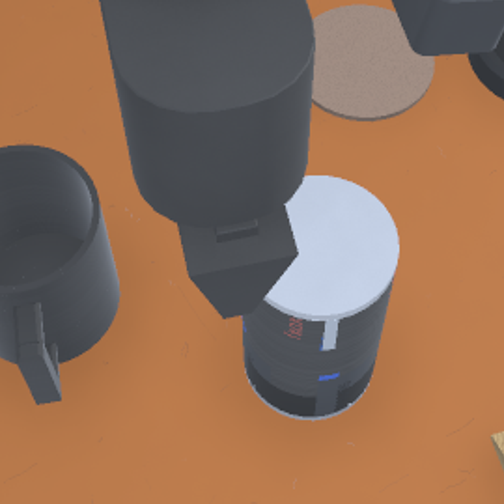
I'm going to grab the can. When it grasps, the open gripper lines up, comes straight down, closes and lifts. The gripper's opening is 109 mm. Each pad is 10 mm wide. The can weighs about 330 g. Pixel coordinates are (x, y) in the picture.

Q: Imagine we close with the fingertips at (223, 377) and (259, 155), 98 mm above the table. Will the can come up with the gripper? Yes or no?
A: No
